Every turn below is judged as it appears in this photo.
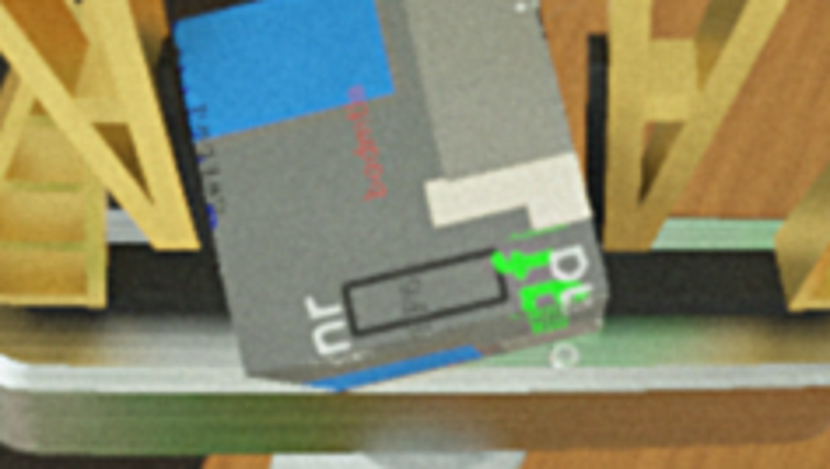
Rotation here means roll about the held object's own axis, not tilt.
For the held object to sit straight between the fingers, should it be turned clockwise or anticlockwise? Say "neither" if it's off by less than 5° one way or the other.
clockwise
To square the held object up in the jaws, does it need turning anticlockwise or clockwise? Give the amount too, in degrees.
14° clockwise
